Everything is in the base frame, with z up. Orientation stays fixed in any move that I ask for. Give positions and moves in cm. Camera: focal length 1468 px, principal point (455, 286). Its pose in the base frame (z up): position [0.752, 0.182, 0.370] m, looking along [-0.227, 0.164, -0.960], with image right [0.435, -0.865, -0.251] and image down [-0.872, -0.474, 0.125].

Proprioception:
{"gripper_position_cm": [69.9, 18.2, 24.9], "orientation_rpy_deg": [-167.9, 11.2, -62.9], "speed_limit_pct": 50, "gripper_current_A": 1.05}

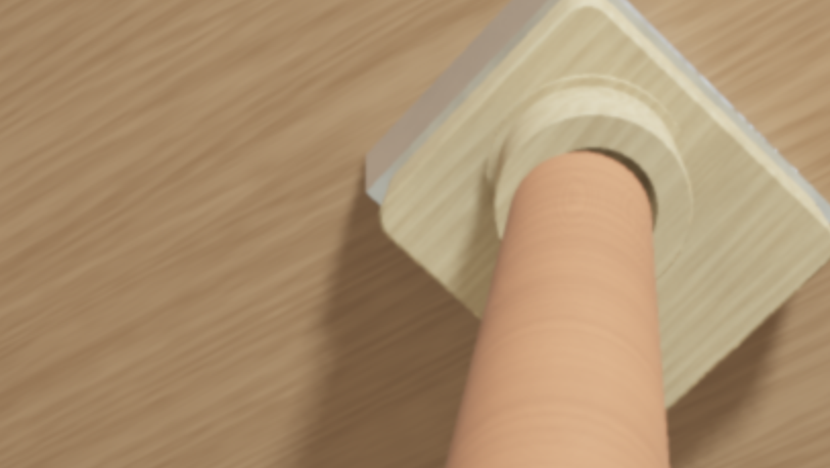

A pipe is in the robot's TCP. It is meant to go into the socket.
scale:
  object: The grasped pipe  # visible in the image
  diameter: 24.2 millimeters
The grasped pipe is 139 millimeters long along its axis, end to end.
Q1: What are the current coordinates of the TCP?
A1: [69.9, 18.2, 24.9]

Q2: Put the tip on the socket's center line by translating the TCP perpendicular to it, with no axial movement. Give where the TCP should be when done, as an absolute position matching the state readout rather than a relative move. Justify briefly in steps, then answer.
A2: Now at [69.9, 18.2, 24.9]
Move by [-0.7, -0.7, -0.3]
x: 69.9 - 0.7 = 69.2
y: 18.2 - 0.7 = 17.5
z: 24.9 - 0.3 = 24.6
Final answer: [69.2, 17.5, 24.6]
